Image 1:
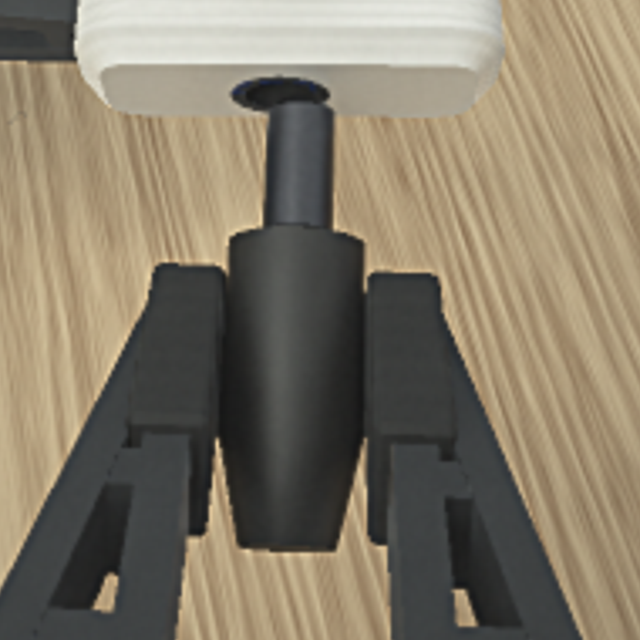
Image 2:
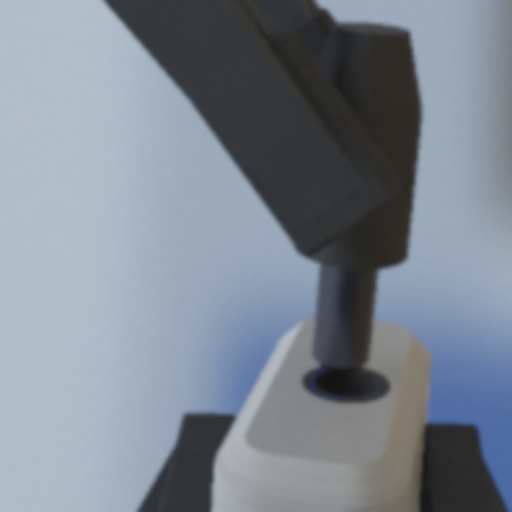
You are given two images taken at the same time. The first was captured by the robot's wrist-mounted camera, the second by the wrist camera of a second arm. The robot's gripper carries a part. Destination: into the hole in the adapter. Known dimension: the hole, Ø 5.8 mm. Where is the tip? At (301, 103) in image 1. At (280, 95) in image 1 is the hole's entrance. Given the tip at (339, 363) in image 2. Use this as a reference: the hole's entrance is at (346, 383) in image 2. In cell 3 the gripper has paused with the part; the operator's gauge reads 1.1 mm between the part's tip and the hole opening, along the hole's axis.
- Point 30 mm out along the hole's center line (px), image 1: (274, 509)
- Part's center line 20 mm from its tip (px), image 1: (293, 371)
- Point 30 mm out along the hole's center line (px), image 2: (368, 55)
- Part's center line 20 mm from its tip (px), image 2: (360, 152)
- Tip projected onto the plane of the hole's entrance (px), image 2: (339, 374)
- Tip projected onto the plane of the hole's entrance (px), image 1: (302, 91)
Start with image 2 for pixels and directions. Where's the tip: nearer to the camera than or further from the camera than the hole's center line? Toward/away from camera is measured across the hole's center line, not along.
Further
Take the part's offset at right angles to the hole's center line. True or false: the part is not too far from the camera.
False
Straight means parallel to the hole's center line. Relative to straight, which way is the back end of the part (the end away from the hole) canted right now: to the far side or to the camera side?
Camera side
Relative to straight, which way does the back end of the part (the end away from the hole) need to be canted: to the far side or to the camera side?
Far side
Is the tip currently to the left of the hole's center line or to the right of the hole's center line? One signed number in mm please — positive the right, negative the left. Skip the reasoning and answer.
-1
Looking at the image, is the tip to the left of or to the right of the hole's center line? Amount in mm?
1 mm left
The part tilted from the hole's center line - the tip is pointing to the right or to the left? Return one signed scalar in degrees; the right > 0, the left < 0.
-2
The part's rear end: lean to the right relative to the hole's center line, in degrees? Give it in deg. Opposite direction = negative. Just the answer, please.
2
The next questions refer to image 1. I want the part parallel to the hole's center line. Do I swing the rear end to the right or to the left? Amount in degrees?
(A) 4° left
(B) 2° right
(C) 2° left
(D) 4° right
B
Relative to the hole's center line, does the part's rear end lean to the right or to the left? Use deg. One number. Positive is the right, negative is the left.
-2
